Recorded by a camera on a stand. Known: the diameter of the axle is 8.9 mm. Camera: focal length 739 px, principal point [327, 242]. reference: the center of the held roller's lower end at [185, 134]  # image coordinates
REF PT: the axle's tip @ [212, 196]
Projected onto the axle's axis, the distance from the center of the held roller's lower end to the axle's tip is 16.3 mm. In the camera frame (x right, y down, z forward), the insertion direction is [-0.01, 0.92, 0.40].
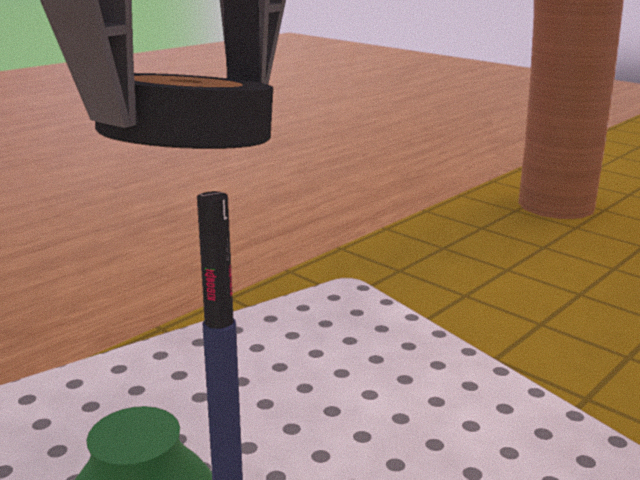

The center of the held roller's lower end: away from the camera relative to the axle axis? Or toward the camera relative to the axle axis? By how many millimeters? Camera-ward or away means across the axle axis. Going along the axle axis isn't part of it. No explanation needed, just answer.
away, 8 mm
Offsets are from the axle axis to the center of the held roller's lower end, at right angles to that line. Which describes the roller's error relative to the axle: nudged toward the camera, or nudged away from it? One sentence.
It's nudged away from the camera.
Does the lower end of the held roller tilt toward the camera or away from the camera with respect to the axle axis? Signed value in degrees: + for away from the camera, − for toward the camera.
-7
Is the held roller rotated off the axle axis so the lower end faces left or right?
left
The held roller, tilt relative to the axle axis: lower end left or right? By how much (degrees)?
left, 5 degrees
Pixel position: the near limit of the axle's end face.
[212, 201]
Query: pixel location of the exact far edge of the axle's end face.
[211, 191]
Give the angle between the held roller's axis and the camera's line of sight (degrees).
82 degrees
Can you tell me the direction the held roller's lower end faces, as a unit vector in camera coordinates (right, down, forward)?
[-0.08, 0.96, 0.28]
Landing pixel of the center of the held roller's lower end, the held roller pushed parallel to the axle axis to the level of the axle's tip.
[188, 188]
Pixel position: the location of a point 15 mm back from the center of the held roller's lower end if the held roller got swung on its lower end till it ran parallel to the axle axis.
[181, 81]
